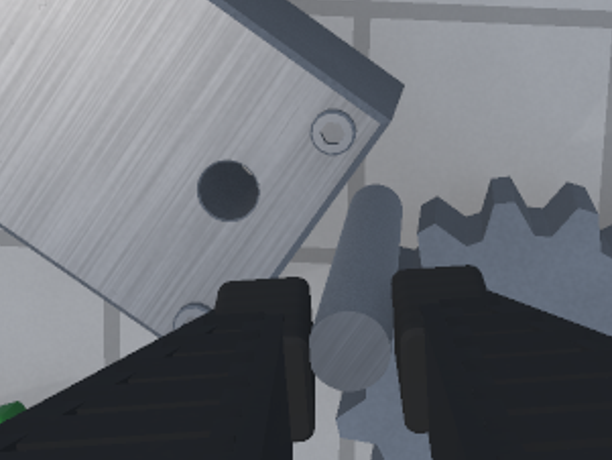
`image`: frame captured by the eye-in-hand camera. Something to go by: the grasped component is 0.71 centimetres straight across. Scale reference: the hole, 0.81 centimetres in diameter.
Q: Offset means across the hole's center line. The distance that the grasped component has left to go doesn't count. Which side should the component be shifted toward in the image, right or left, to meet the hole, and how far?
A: Left, 20 mm
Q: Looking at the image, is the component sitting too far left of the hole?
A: No
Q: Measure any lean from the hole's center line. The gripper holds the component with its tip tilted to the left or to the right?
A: The tip is tilted to the left.
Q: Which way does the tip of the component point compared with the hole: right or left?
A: Left
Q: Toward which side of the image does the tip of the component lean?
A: Left
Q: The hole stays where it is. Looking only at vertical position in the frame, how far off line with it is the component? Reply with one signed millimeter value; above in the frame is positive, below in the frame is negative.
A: -1 mm
